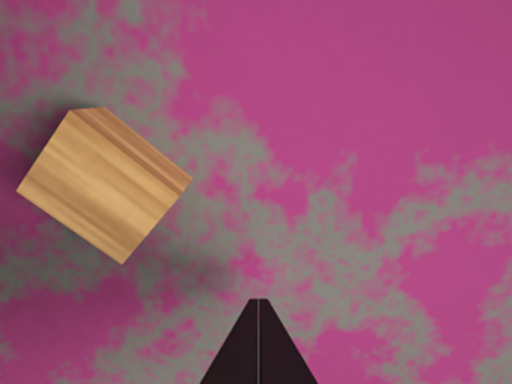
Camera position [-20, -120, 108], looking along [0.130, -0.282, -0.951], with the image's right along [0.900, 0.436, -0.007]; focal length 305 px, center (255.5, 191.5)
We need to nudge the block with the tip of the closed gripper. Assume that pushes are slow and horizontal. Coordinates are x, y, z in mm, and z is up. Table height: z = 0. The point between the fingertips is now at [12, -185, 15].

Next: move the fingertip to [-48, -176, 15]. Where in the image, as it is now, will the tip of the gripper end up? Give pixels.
[109, 216]

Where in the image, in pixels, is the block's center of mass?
[112, 184]

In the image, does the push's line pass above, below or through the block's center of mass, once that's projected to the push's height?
Below it

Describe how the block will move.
It slides, and turns clockwise by about 20° (seen from above).
